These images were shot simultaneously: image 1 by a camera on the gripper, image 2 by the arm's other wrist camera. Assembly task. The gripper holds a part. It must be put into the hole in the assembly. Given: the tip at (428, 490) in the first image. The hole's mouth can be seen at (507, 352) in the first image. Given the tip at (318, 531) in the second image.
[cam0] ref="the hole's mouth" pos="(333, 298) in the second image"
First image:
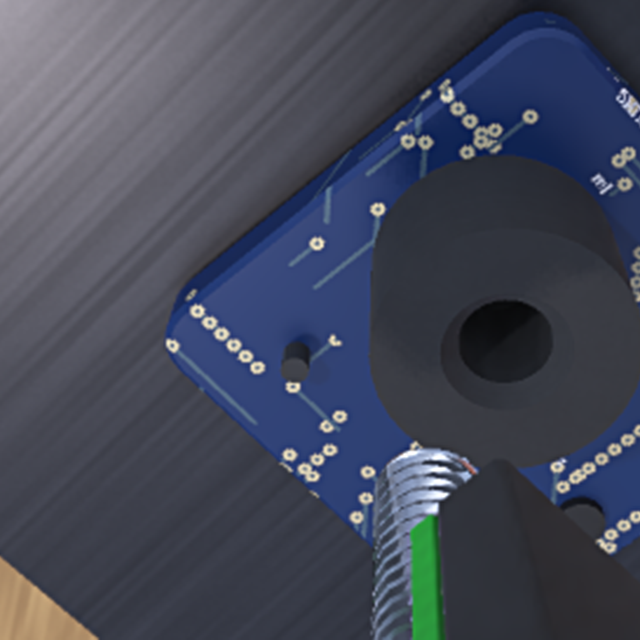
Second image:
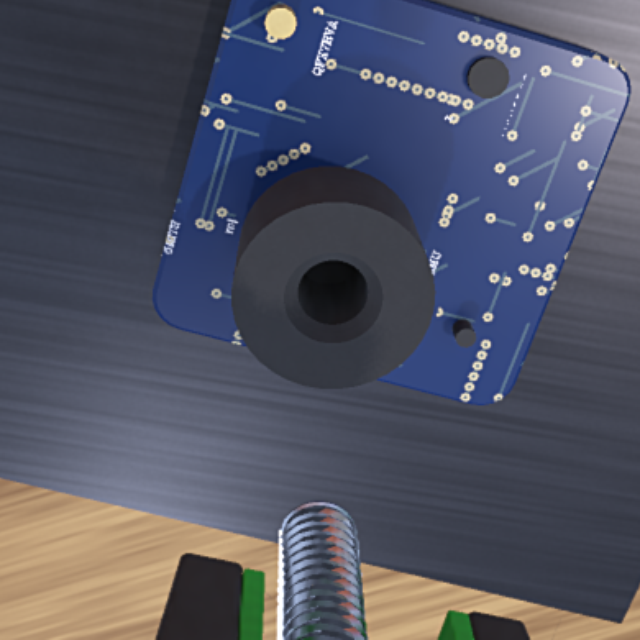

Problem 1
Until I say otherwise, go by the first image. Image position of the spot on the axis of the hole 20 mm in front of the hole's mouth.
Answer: (529, 497)
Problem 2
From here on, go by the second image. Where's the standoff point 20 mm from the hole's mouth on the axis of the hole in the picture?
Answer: (341, 378)
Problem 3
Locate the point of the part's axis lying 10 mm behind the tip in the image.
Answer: (321, 607)
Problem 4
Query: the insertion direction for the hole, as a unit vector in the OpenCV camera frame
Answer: [-0.02, -0.27, 0.96]
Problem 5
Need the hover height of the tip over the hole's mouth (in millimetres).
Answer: 29.4 mm
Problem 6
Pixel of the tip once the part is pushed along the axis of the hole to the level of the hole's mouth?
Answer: (312, 379)
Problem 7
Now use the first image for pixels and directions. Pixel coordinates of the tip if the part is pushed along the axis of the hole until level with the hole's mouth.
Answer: (419, 273)
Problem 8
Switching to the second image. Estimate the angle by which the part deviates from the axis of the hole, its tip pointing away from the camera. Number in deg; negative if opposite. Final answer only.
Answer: 0
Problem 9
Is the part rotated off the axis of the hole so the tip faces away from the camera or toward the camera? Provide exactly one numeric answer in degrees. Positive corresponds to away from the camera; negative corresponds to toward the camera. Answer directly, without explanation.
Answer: 0
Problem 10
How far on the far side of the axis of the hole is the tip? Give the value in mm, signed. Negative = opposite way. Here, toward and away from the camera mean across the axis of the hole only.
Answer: +11.7
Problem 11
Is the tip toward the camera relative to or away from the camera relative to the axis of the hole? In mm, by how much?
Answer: Away, 11.7 mm
